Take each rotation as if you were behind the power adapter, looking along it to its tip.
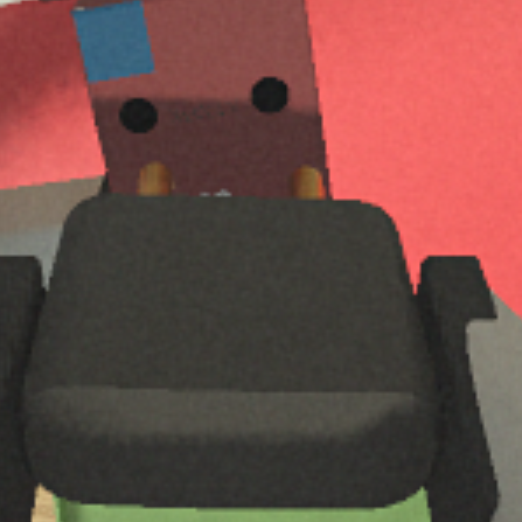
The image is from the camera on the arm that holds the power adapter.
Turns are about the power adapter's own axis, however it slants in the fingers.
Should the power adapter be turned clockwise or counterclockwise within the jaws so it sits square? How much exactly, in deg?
2 degrees counterclockwise
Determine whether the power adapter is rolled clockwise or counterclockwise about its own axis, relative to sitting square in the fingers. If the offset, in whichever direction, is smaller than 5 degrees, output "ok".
ok
